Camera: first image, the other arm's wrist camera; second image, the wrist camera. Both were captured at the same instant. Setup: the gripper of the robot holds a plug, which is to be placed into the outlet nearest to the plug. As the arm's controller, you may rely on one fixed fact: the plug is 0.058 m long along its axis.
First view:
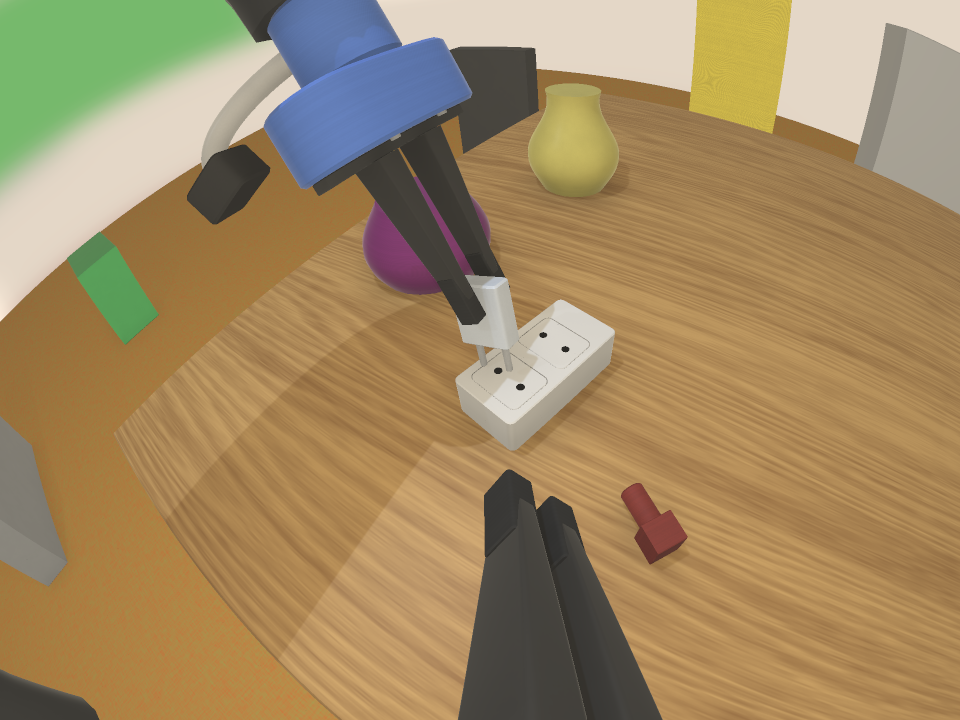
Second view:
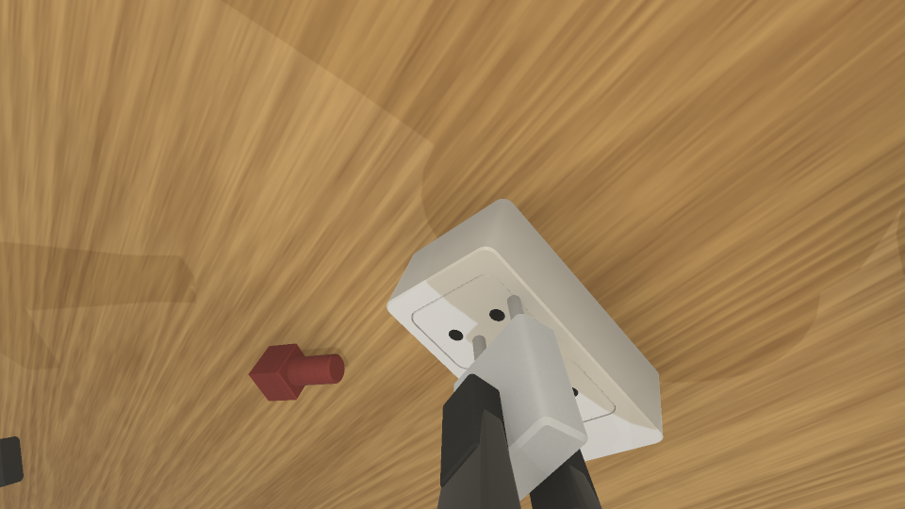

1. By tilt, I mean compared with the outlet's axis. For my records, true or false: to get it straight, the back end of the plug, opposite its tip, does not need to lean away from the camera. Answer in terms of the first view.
True
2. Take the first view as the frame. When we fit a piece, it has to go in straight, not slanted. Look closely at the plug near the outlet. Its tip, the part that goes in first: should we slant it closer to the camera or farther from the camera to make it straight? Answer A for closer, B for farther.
B
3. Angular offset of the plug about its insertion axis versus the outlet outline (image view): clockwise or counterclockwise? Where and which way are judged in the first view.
counterclockwise
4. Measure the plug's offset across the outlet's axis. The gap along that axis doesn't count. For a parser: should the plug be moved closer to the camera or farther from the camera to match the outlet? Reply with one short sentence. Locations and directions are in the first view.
It should be moved closer to the camera.
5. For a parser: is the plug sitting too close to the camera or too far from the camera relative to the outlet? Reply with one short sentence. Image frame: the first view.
It is too far from the camera.
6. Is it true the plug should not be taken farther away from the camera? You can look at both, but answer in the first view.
Yes
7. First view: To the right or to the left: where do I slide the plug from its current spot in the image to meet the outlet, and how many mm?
To the right, 6.8 mm
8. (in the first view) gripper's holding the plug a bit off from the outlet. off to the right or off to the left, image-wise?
to the left
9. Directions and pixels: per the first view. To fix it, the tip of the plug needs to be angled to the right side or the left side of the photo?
It needs to be angled to the left side.
